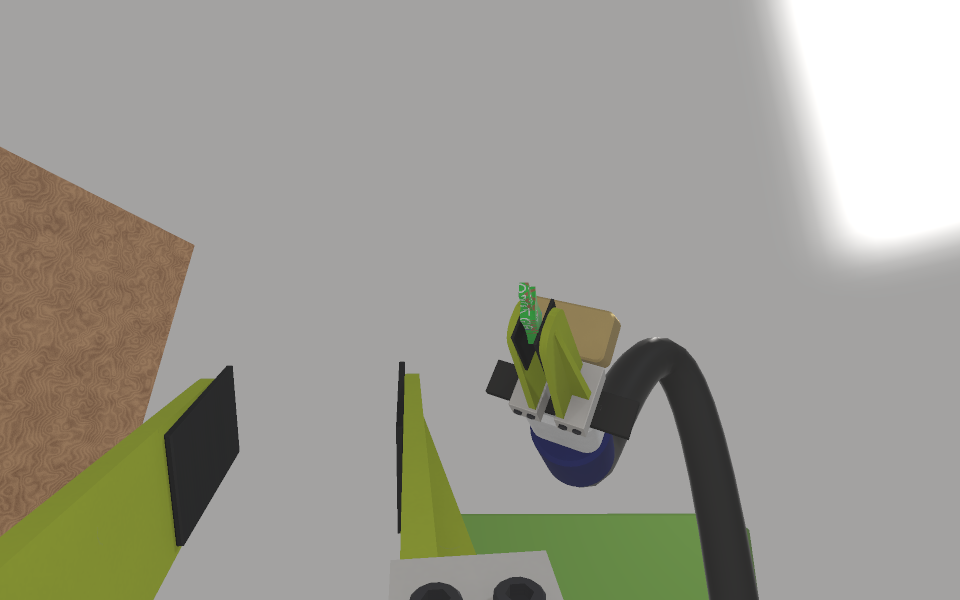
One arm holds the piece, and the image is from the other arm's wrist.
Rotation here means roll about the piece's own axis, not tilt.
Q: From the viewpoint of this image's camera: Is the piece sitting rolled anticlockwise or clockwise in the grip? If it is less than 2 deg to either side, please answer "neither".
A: Anticlockwise
